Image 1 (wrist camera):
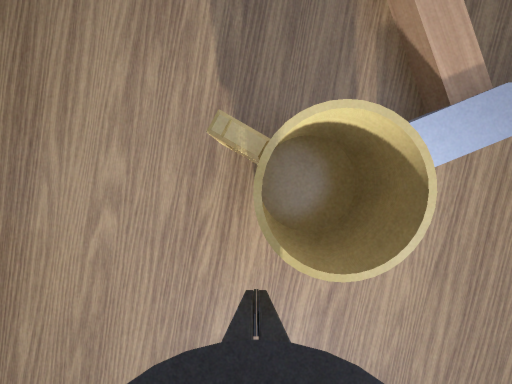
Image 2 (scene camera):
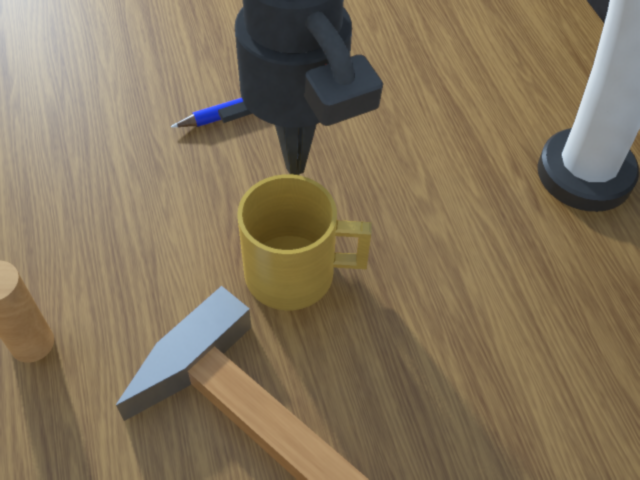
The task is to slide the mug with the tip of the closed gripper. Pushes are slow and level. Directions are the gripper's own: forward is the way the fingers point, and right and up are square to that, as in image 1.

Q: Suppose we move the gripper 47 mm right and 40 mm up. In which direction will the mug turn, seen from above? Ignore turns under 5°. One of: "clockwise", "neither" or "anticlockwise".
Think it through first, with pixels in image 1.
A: The push goes from [256, 298] to [337, 232].
In image 1, it goes mostly right.
The center of mass is at [309, 181].
The push's line passes below the center of mass.
Pushing right, below the center of mass, turns it counterclockwise.
Answer: anticlockwise

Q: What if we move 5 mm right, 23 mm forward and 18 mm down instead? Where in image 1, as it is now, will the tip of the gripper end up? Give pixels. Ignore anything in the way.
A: [262, 308]

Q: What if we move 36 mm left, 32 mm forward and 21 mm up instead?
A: [205, 248]
